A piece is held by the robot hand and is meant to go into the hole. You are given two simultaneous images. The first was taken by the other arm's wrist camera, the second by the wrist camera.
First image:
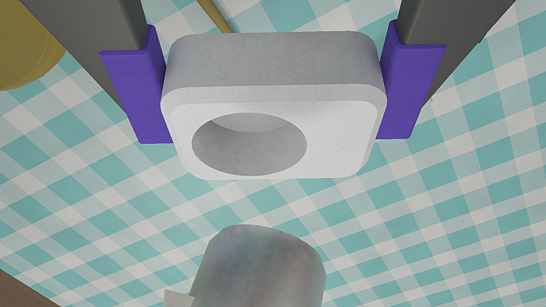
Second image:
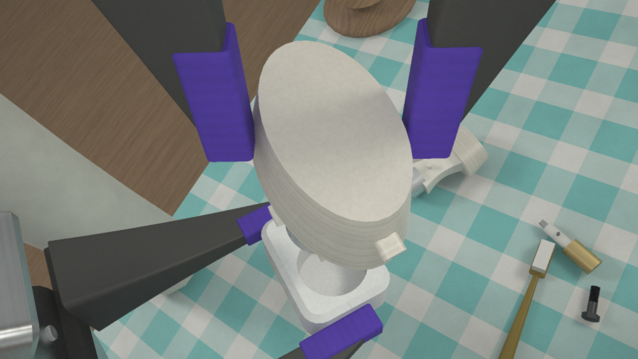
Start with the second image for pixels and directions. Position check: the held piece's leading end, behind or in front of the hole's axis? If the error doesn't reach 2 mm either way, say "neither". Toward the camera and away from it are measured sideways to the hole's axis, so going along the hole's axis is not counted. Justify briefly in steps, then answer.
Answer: The second image: tip at (319, 221), hole at (332, 262)
The first image: tip at (269, 251), hole at (249, 147)
Let g be the gap along the axis, d the offset away from the second image's camera, and s the offset to the right in the second image
s ≈ -3.7 mm
In the second image it looks 12.4 mm out along the axis: 0.43 g + 0.9 d + 0.02 s = 12.4
In the first image it looks 18.3 mm out along the axis: 0.84 g + 0.22 d + 0.5 s = 18.3
Solving: g = 23.3 mm, d = 2.7 mm
Final answer: behind
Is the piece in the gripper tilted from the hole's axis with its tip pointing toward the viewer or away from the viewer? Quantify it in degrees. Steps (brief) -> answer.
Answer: If it were straight, the piece would be seen about 30° from end-on
It's seen about 15° from end-on
Its rear end leans 30 - 15 = 15° toward the viewer, so its tip points away from the viewer
Final answer: away, 15°
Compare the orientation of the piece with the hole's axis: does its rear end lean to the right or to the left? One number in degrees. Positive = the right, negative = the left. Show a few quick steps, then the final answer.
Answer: Tip at (319, 221)
50 mm back along its center line: (328, 160)
If it were straight, that would be at (314, 107)
The difference has a component of 12.8 px to the right
At about 4.63 px/mm, that's 12.8 / 4.63 = 2.8 mm
Its rear end leans asin(2.8 / 50) = 3° that way, so its tip points to the left
Final answer: 3
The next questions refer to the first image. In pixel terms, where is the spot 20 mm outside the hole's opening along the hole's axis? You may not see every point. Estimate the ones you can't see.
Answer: (248, 237)
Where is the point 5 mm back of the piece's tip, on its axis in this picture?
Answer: (261, 278)
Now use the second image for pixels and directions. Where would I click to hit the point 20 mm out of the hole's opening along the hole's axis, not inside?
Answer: (332, 234)
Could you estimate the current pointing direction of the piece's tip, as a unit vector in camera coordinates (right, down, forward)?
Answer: [-0.04, 0.33, 0.94]
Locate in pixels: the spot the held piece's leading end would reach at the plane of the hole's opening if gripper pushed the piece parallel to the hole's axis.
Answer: (321, 256)
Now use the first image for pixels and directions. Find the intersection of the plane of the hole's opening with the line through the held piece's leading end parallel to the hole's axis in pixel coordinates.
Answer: (268, 142)
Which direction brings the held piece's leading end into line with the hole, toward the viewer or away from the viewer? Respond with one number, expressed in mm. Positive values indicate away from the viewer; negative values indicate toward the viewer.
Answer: 2.3
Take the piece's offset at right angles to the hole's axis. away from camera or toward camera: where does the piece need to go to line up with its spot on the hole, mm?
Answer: away from camera, 2.3 mm
